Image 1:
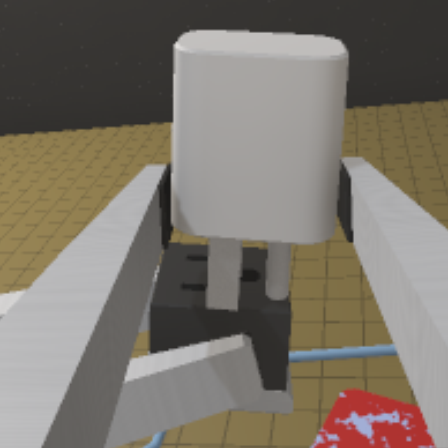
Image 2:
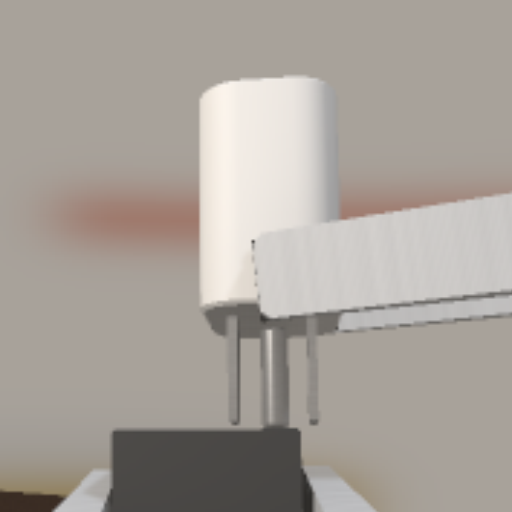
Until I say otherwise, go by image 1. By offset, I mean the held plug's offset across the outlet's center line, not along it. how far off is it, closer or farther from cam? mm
closer, 10 mm
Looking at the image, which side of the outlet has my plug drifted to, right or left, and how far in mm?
Right, 6 mm
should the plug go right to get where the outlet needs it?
no
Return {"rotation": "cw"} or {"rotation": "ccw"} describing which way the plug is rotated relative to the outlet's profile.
{"rotation": "cw"}
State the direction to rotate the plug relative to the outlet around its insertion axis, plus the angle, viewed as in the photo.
counterclockwise, 2.7°
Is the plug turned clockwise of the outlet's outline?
Yes.
